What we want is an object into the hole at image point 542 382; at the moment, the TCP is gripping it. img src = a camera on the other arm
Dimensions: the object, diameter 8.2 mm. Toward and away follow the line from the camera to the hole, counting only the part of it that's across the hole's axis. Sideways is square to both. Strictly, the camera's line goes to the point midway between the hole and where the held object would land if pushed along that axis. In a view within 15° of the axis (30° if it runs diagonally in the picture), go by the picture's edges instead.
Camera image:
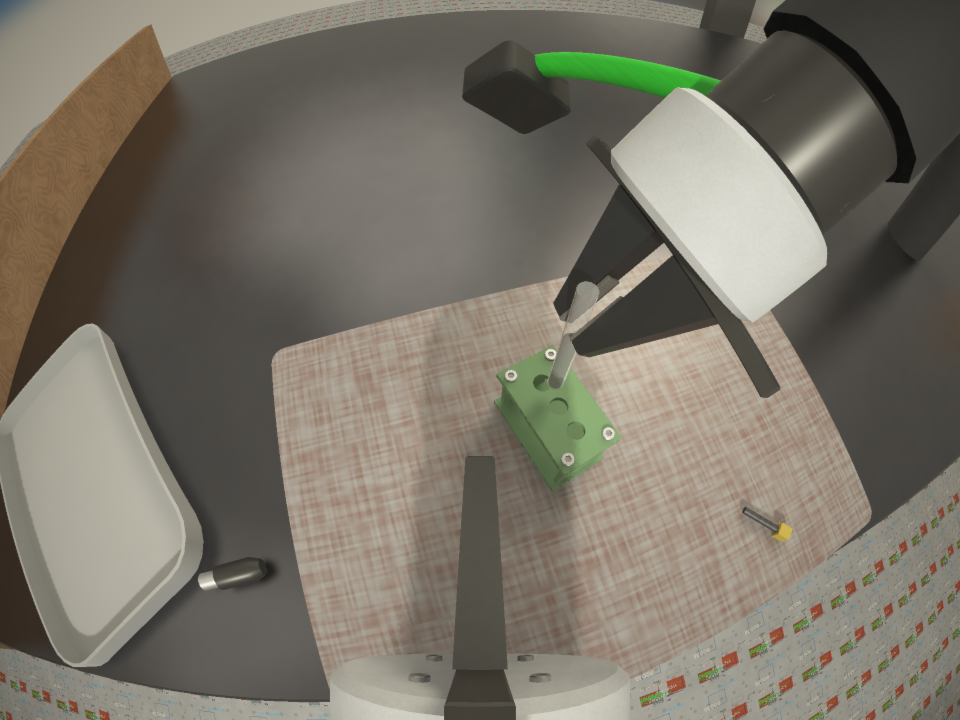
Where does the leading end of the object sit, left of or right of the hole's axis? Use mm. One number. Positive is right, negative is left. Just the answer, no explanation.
6.2

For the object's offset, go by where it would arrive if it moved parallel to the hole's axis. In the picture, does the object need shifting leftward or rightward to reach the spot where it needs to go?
It needs shifting leftward.

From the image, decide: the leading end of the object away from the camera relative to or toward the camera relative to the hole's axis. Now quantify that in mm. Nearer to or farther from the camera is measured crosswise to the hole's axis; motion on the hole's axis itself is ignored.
toward, 3.5 mm

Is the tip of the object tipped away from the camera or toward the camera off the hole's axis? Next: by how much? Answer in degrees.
away, 2°

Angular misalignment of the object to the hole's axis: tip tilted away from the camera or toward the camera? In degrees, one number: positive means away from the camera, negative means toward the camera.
2

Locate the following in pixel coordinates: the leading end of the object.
[554, 383]

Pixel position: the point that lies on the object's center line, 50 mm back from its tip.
[573, 331]

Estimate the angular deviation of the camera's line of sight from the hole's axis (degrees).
27°

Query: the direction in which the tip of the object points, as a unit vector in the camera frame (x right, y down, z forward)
[0.00, 0.46, 0.89]

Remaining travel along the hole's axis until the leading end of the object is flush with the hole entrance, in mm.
10.2 mm

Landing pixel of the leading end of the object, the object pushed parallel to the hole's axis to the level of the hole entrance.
[551, 392]

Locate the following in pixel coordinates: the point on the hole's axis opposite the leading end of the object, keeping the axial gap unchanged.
[545, 373]

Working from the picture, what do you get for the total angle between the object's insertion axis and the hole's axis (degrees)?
2°
